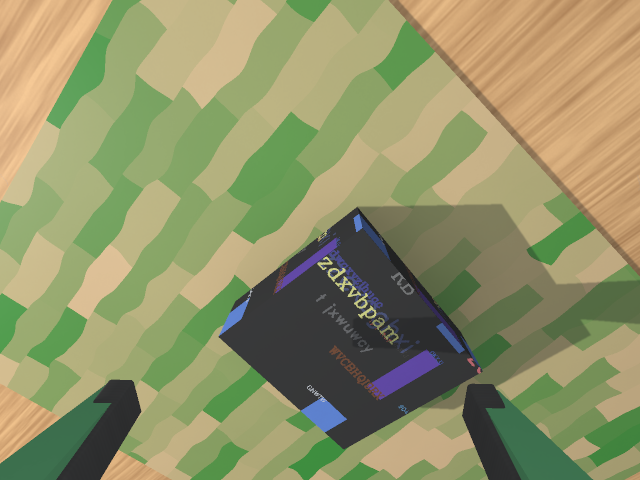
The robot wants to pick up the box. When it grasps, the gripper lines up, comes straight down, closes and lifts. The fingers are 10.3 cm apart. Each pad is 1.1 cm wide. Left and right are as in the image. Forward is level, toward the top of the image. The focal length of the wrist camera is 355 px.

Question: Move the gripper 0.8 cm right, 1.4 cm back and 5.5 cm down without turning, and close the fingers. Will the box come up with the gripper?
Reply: No.
